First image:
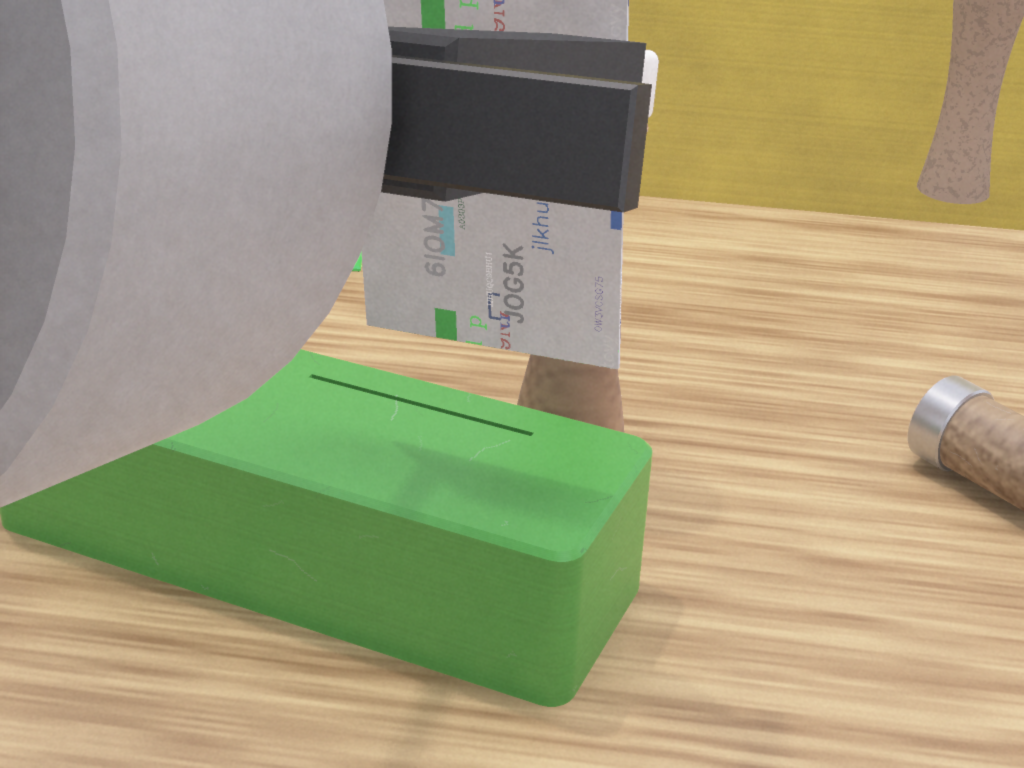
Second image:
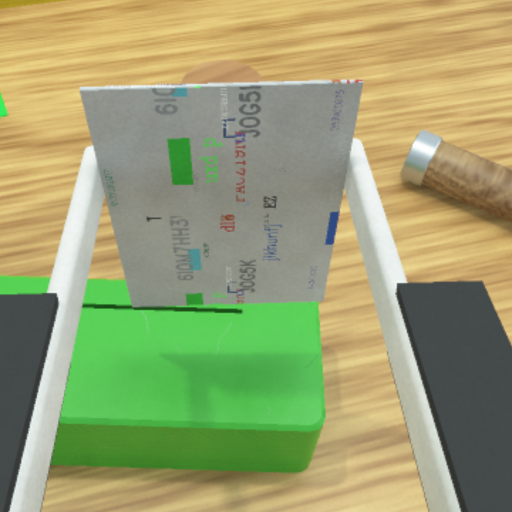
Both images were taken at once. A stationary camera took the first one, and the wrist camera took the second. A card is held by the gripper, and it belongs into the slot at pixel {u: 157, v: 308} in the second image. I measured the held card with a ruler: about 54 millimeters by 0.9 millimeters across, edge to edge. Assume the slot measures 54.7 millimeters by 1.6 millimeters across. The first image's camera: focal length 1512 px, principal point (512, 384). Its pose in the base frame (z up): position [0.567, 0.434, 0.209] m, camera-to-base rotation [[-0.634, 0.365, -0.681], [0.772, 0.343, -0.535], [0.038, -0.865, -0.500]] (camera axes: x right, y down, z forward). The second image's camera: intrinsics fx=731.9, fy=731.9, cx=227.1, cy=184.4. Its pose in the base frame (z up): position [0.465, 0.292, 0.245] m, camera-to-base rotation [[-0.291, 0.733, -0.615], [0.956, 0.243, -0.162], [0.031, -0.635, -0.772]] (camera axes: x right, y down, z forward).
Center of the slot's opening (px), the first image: (418, 404)
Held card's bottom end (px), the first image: (489, 346)
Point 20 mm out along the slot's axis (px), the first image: (419, 323)
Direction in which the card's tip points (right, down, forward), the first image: [0.01, 0.86, 0.51]
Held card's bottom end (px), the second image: (227, 303)
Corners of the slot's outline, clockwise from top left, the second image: (74, 303), (240, 309), (239, 313), (74, 307)
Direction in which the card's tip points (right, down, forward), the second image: [0.01, 0.61, 0.79]
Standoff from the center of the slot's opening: 26.2 mm
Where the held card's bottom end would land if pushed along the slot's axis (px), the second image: (225, 346)
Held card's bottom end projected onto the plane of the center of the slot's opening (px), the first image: (485, 456)
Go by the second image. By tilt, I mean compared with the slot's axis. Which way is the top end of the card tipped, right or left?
It's tipped left.
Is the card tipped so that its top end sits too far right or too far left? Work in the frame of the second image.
left
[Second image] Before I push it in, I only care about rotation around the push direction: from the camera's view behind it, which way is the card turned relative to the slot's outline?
Counterclockwise
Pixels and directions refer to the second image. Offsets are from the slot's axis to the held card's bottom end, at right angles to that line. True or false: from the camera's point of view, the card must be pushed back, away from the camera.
True
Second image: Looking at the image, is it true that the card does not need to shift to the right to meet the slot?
Yes
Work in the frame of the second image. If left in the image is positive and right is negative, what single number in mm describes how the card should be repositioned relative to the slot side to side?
+21.2 mm
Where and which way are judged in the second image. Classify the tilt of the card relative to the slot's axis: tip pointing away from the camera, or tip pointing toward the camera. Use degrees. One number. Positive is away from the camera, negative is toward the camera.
2
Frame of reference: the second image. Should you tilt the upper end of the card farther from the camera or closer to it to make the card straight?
farther
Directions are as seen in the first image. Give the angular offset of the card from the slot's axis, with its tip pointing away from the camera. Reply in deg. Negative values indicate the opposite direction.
1
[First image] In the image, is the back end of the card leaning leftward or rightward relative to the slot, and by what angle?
Leftward, 3°
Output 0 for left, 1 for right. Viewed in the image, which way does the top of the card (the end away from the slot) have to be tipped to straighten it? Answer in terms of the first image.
1
